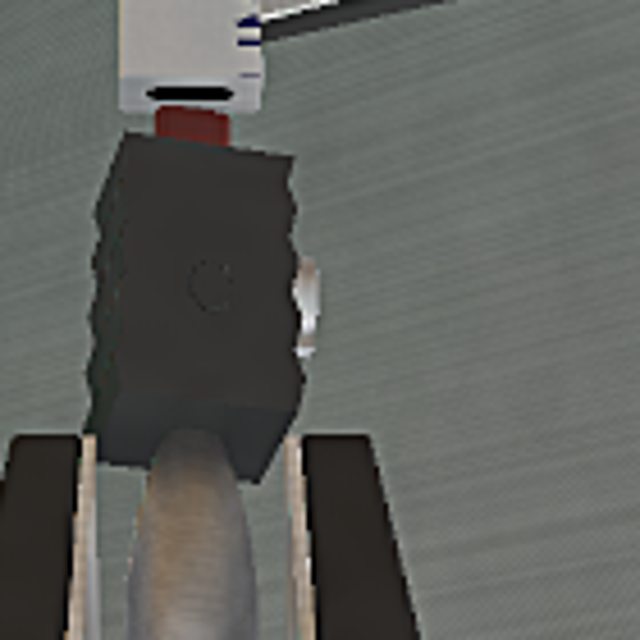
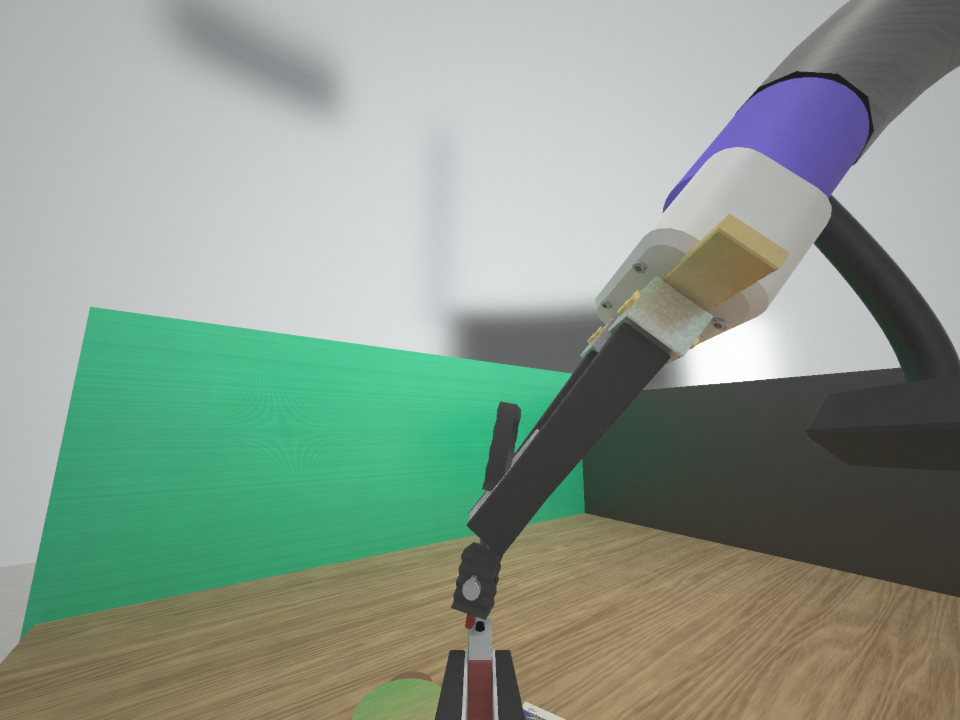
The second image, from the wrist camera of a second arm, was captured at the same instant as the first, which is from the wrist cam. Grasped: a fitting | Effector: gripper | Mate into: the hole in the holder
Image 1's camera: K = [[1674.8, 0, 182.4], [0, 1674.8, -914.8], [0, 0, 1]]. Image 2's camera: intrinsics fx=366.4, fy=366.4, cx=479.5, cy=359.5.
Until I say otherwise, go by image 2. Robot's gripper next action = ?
Swing the fitting's back end 12 degrees to the left, pivoting on its tip. Twist it 14 degrees anticlockwise, as seen from its back end. Shift the fitting 3.2 mm to the right. Then push it straight in.
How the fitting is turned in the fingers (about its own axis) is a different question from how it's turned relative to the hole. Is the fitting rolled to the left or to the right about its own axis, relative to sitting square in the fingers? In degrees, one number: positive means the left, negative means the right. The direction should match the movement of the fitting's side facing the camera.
14
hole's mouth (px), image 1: (190, 94)
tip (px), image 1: (192, 115)
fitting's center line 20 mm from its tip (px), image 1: (192, 403)
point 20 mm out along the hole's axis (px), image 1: (190, 406)
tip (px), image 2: (469, 624)
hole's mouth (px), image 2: (480, 626)
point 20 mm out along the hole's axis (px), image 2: (480, 556)
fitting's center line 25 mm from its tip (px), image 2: (485, 540)
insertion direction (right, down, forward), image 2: [0.00, 0.97, -0.23]
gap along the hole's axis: 0.5 mm
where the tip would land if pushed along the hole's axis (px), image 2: (469, 626)
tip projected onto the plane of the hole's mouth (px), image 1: (192, 108)
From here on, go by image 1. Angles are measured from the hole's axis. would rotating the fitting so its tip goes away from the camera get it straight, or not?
no
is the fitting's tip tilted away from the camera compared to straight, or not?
yes
